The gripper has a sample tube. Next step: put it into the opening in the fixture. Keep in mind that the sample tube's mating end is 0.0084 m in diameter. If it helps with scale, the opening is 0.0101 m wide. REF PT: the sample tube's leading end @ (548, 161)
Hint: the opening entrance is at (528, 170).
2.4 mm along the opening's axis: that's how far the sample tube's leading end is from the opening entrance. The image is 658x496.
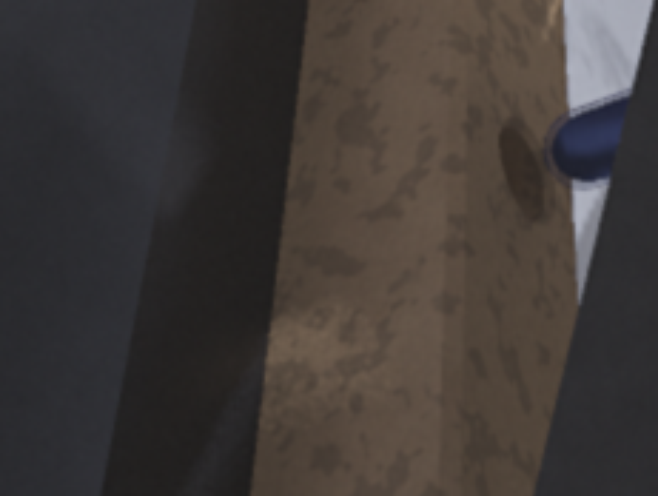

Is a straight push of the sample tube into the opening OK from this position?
Yes. It's lined up and straight, so push it straight in.
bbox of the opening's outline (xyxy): [503, 124, 551, 217]
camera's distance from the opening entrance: 15.4 cm
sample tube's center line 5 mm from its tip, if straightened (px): (592, 145)
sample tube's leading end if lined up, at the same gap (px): (548, 162)
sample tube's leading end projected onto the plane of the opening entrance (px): (528, 169)
